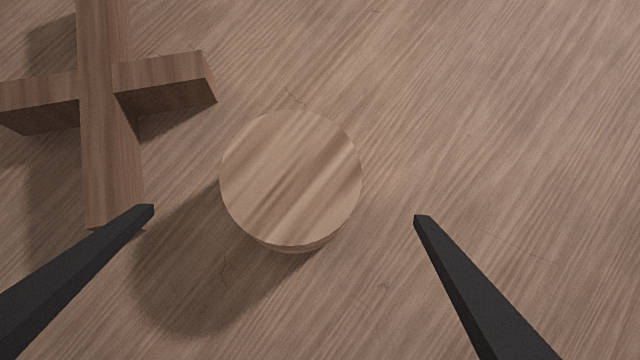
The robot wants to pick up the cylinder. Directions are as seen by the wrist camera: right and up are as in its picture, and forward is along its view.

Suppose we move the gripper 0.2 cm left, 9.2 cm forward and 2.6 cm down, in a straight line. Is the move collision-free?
No
